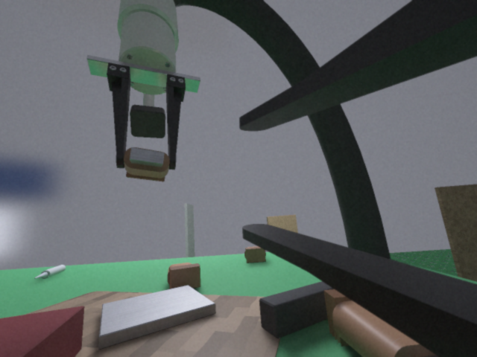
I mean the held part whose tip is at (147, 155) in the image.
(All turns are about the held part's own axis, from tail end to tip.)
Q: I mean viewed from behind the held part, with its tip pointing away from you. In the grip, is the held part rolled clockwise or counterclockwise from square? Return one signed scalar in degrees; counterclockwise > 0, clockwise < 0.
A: 7

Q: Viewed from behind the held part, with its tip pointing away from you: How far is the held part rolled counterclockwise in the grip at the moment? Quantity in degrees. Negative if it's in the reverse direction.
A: 7
